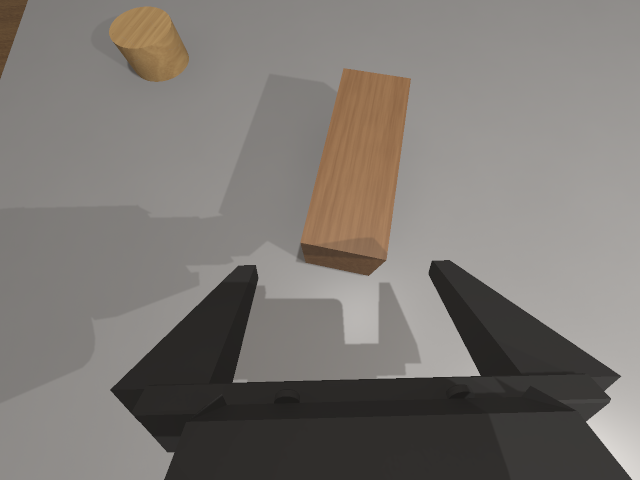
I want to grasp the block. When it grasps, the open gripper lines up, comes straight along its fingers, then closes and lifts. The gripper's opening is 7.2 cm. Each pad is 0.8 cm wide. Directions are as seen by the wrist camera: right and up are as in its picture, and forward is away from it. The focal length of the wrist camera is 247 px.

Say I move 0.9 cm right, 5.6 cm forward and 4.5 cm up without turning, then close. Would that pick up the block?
Yes.

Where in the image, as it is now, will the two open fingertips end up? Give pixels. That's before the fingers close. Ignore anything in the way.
(294, 190) and (405, 188)

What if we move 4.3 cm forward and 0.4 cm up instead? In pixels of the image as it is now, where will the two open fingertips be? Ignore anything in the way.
(275, 254) and (397, 251)

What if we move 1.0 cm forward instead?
(262, 269) and (420, 265)
